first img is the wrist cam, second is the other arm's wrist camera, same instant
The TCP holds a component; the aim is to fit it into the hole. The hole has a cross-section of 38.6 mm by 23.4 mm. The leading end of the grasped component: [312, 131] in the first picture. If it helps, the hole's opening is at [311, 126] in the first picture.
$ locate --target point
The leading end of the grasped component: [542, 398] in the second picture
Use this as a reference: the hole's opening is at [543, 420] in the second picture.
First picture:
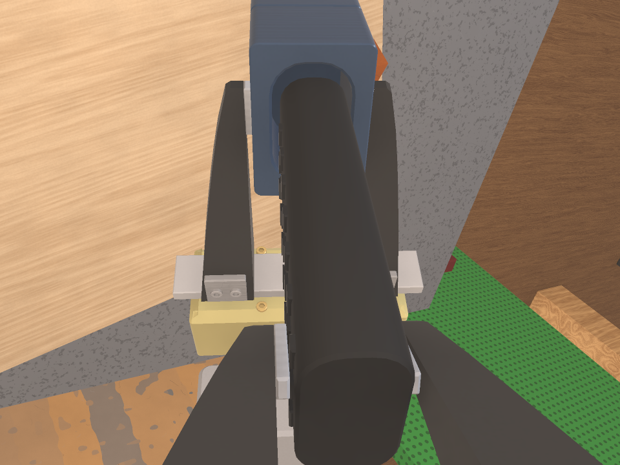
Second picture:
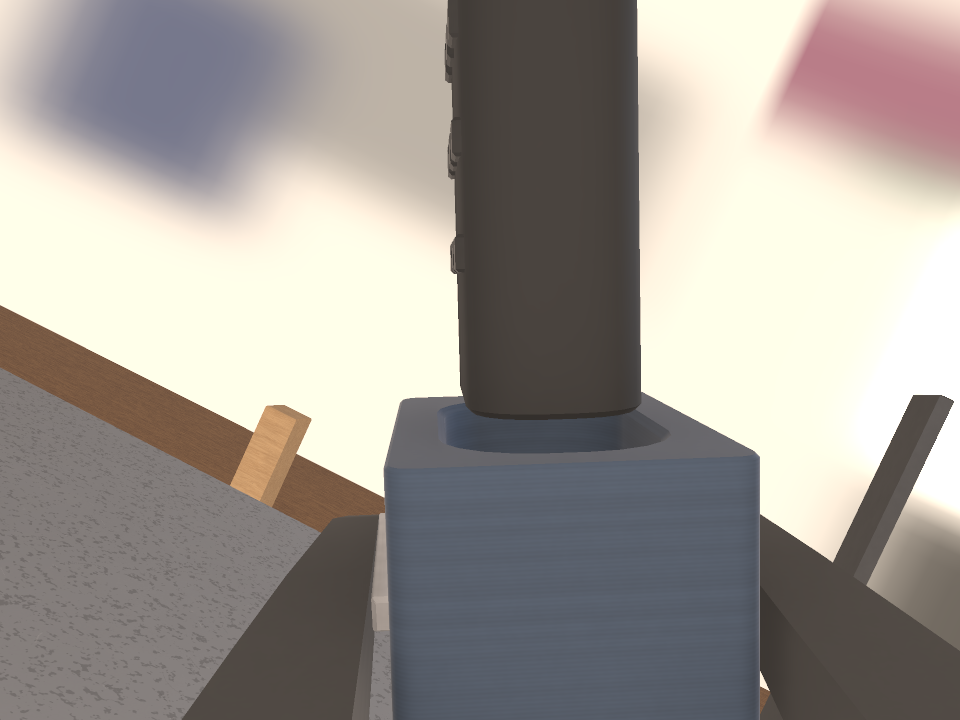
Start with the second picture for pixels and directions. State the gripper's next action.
It's lined up and straight, so push it straight in.
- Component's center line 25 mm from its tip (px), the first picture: [318, 178]
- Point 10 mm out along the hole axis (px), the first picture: [313, 143]
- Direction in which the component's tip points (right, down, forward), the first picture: [-0.07, -0.63, 0.77]
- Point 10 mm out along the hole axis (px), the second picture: [541, 336]
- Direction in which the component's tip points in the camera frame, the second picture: [0.03, 1.00, 0.09]
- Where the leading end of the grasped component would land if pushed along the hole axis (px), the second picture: [543, 420]
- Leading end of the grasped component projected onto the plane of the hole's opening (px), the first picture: [311, 126]
